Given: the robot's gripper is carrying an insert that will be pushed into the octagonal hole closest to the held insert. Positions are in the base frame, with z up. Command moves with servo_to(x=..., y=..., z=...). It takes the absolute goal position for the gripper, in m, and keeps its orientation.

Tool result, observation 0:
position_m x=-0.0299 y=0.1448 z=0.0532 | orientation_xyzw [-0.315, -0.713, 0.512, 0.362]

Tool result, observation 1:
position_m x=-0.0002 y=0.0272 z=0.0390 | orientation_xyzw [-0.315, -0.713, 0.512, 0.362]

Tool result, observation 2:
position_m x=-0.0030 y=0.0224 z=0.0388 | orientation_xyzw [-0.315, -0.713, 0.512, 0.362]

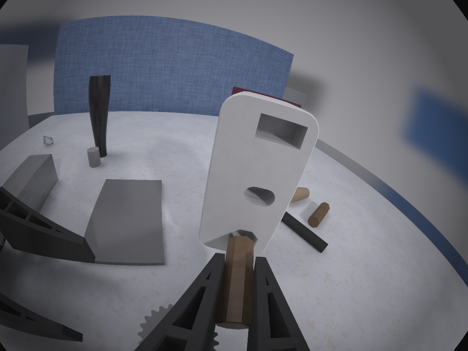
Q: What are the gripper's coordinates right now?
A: x=-0.0030 y=0.0224 z=0.0388
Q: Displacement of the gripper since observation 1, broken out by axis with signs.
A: x=-0.0028 y=-0.0048 z=-0.0002
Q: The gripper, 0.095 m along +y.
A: servo_to(x=-0.0030, y=0.1174, z=0.0388)
